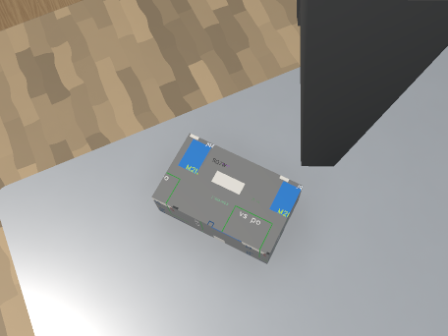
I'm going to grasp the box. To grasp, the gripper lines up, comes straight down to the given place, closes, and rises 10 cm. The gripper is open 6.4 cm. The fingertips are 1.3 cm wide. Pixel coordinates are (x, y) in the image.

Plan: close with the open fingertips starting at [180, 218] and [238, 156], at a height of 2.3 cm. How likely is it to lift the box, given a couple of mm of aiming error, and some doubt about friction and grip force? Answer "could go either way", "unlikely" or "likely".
could go either way
